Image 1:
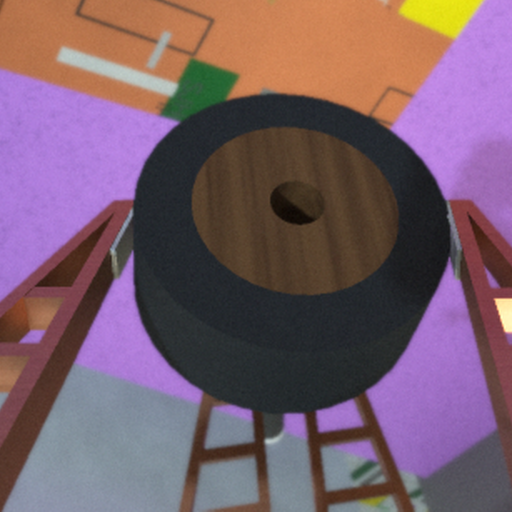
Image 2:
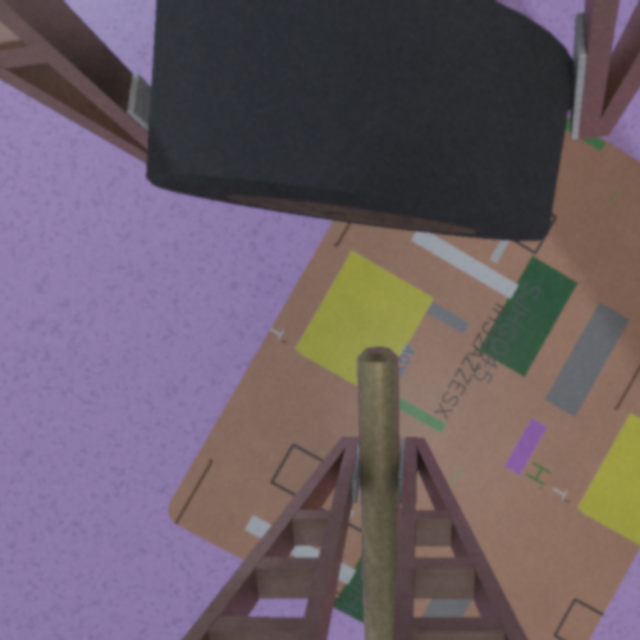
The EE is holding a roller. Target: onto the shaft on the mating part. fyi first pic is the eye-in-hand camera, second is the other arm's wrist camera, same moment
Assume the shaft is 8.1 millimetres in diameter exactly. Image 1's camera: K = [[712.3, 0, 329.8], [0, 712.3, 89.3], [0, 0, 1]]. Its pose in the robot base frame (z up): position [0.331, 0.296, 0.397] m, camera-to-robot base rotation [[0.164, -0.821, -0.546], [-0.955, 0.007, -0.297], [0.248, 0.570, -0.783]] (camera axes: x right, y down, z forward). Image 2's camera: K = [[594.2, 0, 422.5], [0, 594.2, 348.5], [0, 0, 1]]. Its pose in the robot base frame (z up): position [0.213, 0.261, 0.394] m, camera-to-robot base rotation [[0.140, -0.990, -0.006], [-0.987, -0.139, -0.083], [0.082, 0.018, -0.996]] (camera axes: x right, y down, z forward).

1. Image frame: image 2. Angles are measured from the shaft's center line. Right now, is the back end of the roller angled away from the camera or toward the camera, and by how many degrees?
Away from the camera, 4 degrees
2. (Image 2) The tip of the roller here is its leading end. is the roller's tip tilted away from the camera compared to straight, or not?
no
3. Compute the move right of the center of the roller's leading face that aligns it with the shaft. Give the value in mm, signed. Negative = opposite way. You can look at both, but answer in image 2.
3
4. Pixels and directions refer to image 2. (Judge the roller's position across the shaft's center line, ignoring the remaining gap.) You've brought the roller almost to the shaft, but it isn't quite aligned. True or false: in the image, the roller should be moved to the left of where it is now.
False
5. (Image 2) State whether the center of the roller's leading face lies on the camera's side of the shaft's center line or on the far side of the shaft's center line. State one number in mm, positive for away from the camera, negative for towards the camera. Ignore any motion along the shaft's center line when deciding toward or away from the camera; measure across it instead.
-27
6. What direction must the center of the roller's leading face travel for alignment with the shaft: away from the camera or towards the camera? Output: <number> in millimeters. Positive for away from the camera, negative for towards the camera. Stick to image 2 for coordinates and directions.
27
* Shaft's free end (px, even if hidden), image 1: (269, 219)
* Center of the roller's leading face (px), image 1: (280, 272)
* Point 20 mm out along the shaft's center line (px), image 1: (269, 169)
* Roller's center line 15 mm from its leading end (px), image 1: (292, 223)
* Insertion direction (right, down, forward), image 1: [-0.06, 0.67, 0.74]
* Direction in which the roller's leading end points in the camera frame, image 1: [-0.18, 0.73, 0.66]
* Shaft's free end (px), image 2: (377, 349)
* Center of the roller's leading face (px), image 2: (355, 216)
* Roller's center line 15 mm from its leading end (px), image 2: (367, 103)
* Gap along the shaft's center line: 25 mm
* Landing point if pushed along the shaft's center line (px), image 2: (359, 391)
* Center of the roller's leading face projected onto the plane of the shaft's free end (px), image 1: (279, 329)
